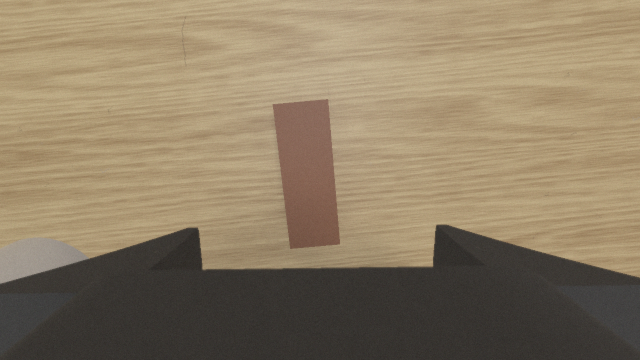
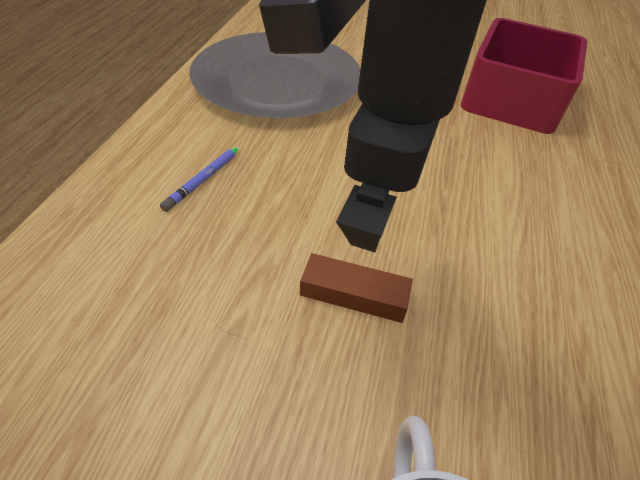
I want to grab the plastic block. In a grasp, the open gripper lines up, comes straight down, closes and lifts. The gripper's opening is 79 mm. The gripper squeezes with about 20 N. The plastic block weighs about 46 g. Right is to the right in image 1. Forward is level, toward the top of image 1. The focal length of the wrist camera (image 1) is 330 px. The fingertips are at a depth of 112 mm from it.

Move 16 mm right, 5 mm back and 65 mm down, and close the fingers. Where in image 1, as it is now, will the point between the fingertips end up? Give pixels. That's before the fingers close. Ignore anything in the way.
(347, 203)

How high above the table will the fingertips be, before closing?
35 mm

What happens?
The fingers miss it, and close on air.
